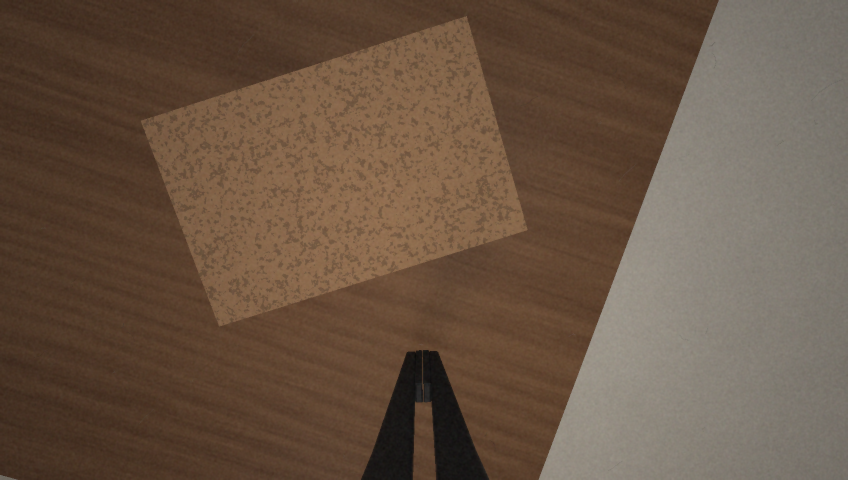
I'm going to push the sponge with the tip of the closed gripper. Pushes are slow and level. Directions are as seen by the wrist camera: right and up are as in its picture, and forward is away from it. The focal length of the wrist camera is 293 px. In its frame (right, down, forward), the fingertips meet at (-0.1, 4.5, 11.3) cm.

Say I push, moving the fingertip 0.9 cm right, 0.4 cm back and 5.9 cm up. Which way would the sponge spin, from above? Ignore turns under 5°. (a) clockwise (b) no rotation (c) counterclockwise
c

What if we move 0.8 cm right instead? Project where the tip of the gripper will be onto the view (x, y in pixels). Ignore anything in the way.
(442, 357)
